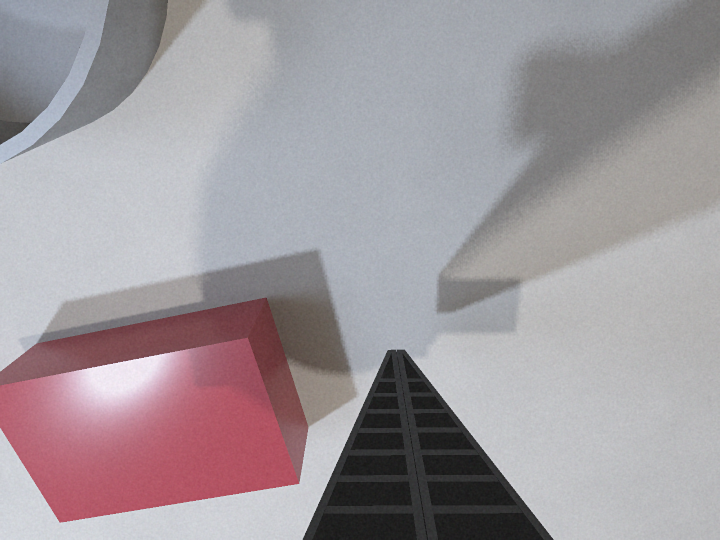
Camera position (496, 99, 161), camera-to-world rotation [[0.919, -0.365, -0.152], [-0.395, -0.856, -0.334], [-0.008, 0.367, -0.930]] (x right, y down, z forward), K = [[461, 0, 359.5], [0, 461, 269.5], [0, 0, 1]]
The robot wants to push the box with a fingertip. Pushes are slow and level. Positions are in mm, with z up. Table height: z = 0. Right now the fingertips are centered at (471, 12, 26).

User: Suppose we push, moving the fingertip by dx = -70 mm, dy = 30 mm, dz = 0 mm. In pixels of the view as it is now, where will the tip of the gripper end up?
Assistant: (175, 368)

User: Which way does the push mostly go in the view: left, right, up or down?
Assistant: left

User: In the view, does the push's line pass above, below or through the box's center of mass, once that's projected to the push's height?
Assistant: Above it

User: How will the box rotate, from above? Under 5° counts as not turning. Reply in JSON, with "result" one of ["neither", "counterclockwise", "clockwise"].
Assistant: {"result": "counterclockwise"}

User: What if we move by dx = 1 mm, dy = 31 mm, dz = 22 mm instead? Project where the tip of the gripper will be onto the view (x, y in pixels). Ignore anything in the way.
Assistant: (363, 325)
